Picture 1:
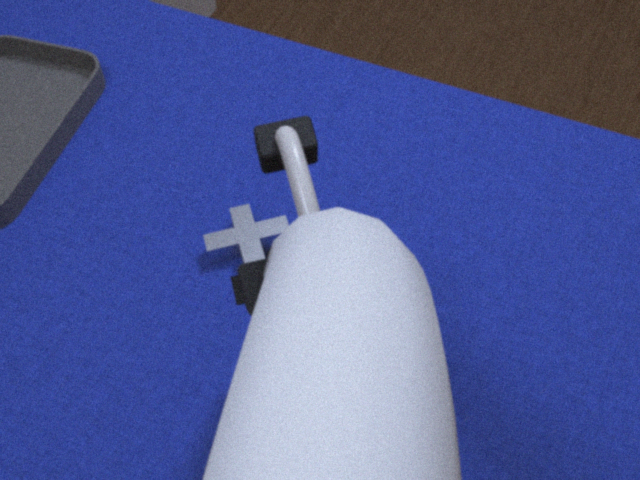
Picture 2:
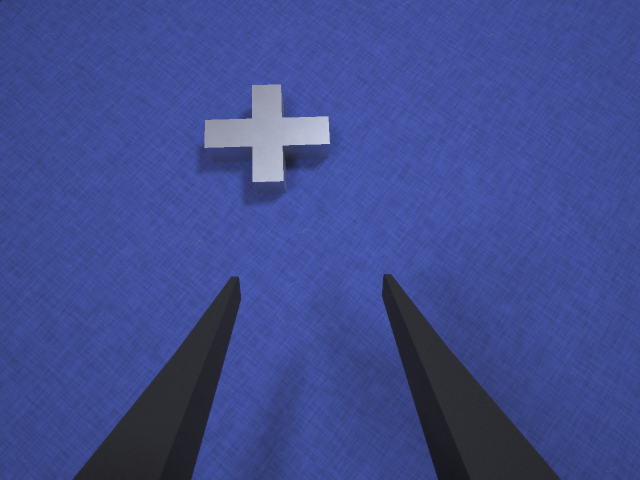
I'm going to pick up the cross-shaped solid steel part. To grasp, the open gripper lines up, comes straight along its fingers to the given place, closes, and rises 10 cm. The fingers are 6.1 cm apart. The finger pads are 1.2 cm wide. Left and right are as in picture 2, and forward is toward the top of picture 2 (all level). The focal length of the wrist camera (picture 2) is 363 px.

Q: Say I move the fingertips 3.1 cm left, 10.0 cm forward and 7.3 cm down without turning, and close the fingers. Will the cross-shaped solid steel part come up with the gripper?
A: No.
